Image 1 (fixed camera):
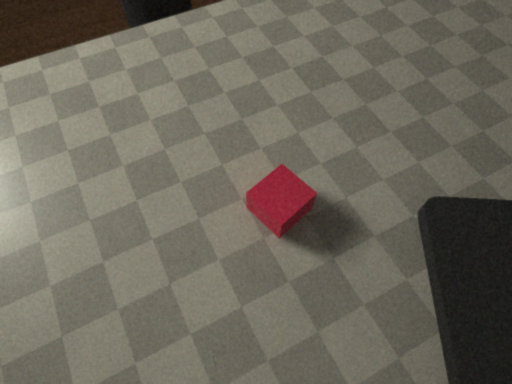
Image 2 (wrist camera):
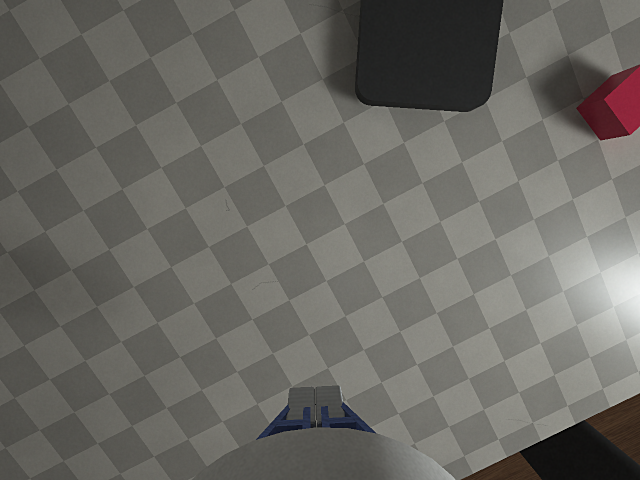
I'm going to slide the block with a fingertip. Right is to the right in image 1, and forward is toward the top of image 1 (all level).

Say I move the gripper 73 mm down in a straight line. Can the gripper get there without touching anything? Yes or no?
No
